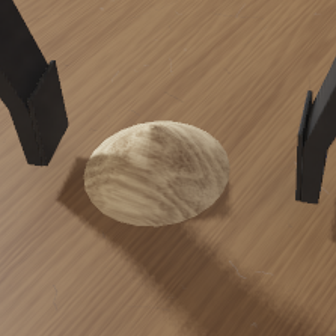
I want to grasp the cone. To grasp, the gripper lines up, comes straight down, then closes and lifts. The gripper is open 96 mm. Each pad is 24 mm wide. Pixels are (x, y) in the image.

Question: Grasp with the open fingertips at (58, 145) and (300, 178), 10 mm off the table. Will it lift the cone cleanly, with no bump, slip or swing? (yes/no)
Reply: no
